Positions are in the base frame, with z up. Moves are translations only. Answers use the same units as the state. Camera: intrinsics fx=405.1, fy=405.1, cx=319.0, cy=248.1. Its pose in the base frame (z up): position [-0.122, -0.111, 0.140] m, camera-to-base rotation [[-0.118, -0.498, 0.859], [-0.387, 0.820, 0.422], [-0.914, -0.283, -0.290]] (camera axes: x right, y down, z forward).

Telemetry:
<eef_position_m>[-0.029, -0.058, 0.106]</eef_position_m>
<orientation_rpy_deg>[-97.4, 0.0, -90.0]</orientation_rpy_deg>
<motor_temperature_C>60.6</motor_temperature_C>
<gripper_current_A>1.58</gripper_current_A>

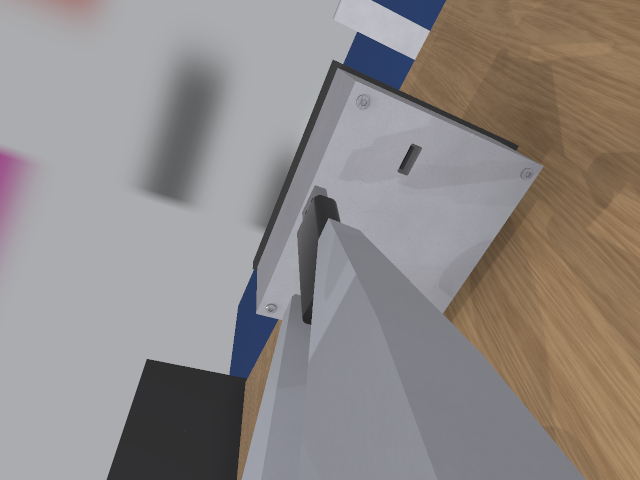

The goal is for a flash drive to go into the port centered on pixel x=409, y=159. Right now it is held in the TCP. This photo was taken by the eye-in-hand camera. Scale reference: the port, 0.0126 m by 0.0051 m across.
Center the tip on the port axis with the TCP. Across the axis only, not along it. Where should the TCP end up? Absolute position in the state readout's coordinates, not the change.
[-0.029, -0.080, 0.071]
